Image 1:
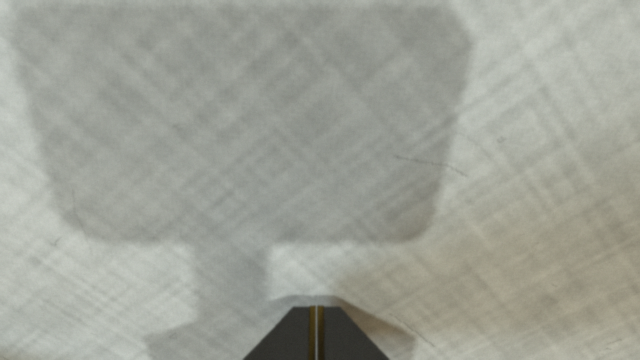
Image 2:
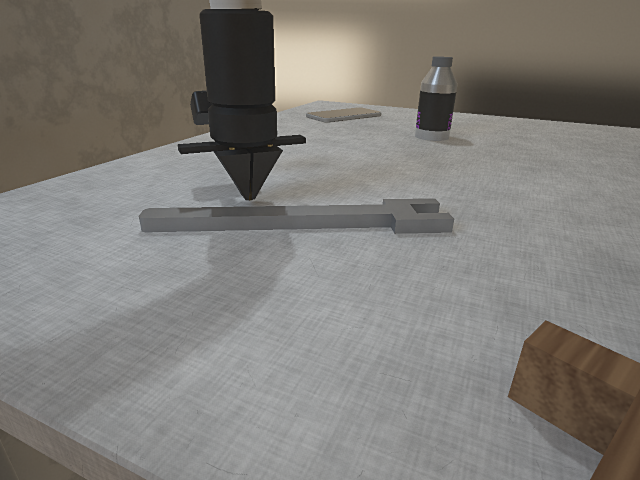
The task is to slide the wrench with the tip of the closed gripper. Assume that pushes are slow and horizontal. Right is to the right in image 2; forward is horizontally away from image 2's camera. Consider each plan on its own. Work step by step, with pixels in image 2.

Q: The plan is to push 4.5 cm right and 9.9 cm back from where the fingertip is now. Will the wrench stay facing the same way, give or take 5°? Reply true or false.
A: Center of mass: (311, 217)
Path: (247, 197) to (286, 244)
Looking along the push, its line passes 3.8 cm right of the center of mass.
Pushing on the right turns it counterclockwise.
Answer: false

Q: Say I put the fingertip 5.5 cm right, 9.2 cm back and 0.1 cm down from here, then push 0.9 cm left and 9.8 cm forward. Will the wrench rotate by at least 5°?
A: Center of mass: (311, 217)
Path: (300, 242) to (295, 197)
Looking along the push, its line passes 1.2 cm left of the center of mass.
Pushing on the left turns it clockwise.
Answer: Yes.
